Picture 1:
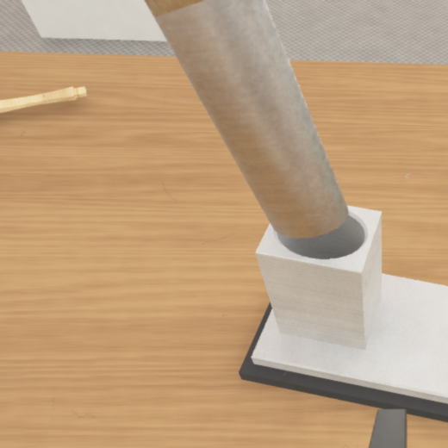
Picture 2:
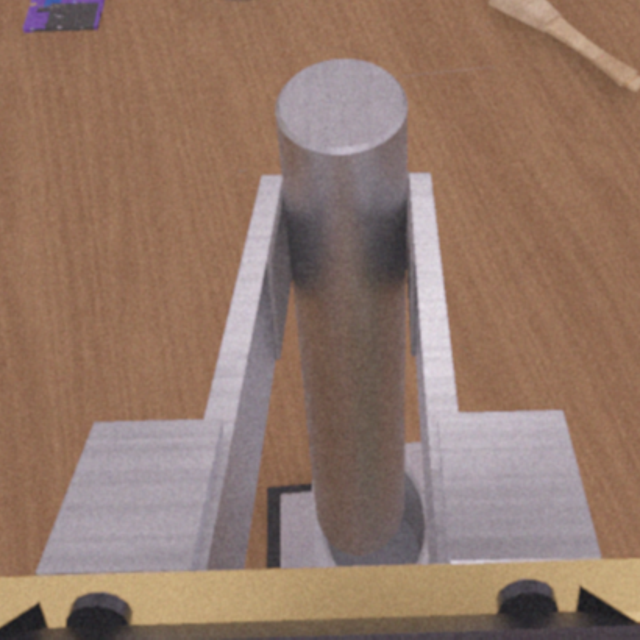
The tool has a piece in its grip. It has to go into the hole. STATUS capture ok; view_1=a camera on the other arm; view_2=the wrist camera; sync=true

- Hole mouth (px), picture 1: [320, 230]
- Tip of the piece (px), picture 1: [310, 218]
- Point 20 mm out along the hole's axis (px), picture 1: [314, 184]
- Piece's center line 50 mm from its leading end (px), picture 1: [236, 64]
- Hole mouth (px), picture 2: [374, 519]
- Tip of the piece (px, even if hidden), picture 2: [360, 501]
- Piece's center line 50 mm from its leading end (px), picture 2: [352, 342]
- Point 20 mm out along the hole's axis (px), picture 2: [372, 490]
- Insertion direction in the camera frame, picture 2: [-0.01, 0.59, 0.80]
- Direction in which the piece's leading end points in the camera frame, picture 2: [-0.01, 0.79, 0.62]
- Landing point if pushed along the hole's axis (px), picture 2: [361, 513]
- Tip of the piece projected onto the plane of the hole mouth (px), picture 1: [313, 236]

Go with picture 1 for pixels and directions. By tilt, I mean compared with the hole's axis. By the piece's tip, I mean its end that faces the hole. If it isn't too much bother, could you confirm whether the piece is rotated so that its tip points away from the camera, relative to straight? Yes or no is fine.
No

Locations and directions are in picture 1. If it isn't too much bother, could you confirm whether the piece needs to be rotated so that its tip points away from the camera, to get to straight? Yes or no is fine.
Yes

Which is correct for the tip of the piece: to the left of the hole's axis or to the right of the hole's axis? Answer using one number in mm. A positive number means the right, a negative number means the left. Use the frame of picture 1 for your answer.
-2.8

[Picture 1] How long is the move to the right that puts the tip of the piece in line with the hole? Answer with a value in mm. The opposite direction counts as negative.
2.8

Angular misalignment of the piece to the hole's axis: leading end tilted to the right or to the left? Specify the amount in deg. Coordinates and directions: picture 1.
Right, 13.6°

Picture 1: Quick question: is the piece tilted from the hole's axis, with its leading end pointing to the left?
No

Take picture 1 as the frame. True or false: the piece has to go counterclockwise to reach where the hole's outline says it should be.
True.

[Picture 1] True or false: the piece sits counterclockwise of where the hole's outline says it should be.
False.
